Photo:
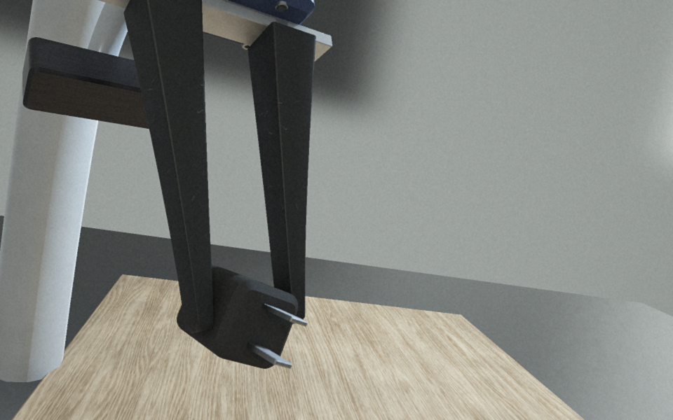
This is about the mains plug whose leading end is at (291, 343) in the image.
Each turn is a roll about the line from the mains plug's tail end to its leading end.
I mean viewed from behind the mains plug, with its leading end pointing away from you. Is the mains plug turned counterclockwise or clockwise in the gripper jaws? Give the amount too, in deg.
19 degrees counterclockwise

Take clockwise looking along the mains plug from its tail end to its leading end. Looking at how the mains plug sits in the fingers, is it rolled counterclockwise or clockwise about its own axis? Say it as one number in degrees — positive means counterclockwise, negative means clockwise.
19

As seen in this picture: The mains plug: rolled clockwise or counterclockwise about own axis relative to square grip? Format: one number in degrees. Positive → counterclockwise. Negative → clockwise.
-19
